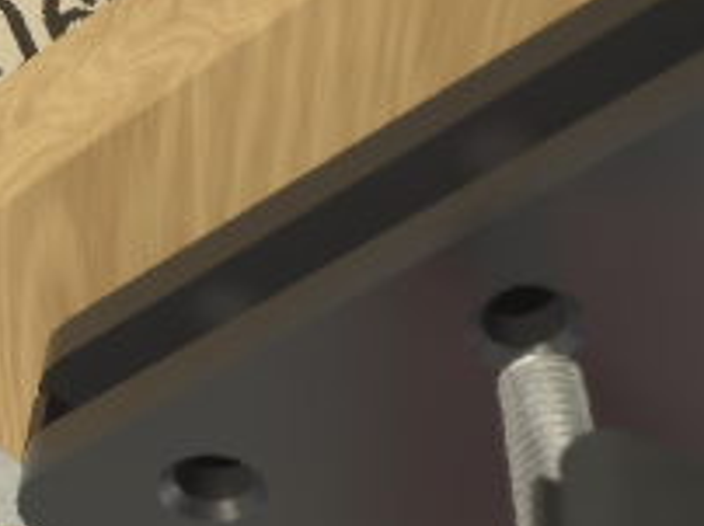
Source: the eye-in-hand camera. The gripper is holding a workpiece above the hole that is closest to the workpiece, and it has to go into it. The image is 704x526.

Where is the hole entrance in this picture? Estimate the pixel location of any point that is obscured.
[526, 329]
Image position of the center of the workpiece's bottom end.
[539, 380]
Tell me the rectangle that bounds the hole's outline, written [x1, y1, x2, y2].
[483, 296, 570, 360]
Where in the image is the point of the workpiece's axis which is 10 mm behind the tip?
[551, 447]
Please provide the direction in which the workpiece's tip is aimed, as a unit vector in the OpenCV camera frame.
[-0.10, -0.78, 0.62]
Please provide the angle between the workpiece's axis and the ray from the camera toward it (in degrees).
48°
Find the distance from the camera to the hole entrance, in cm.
13.8 cm
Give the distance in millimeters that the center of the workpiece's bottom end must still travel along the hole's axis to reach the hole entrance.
7.9 mm
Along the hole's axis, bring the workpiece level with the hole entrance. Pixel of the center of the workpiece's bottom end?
[531, 332]
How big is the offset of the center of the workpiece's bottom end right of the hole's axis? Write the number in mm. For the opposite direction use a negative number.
0.5
